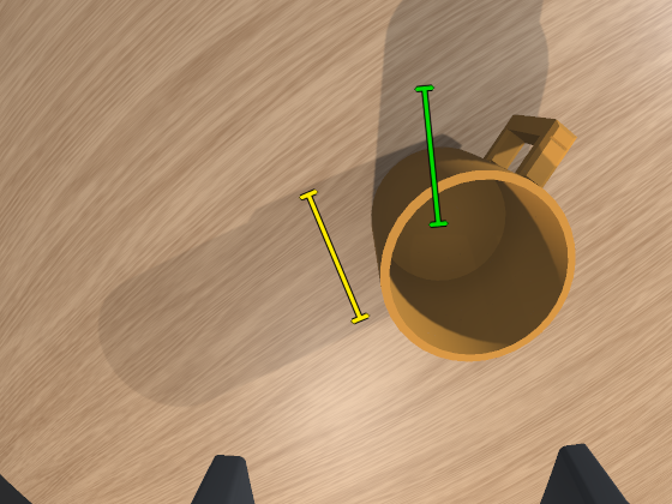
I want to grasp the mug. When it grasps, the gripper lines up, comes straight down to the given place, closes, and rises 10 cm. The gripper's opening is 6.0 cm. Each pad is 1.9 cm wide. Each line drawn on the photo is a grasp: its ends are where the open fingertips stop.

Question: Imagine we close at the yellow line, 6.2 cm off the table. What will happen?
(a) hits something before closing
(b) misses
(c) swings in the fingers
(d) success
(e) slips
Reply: b
